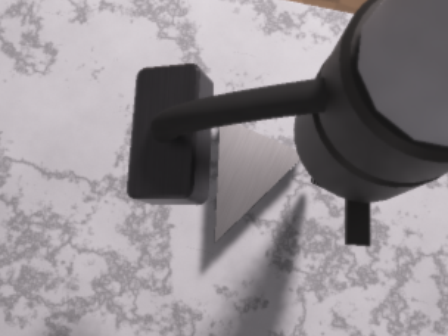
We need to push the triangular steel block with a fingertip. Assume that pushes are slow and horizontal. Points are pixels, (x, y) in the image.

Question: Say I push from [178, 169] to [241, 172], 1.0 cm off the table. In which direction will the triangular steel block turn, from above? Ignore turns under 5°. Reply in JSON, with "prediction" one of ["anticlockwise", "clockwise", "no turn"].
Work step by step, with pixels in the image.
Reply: In the image, it goes mostly right.
The center of mass is at [246, 172].
The push's line passes through the center of mass.
Pushing right, through the center of mass, slides it with almost no turn.
Answer: {"prediction": "no turn"}
